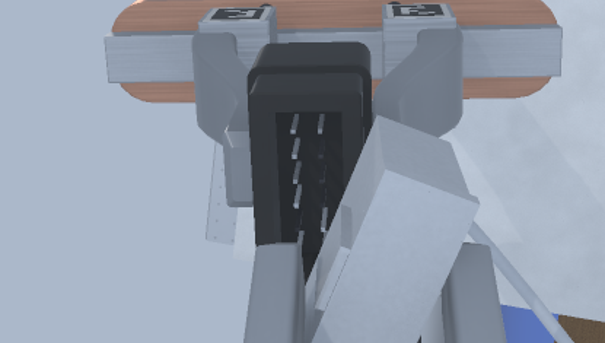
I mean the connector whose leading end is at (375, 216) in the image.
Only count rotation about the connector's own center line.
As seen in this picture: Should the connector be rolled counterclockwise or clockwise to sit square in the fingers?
Counterclockwise

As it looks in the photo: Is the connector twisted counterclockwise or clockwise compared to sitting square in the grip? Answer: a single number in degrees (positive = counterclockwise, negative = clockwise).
-23

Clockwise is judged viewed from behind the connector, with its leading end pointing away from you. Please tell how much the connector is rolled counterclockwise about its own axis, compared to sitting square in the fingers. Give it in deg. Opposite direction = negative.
-23

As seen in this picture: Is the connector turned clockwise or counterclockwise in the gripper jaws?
Clockwise
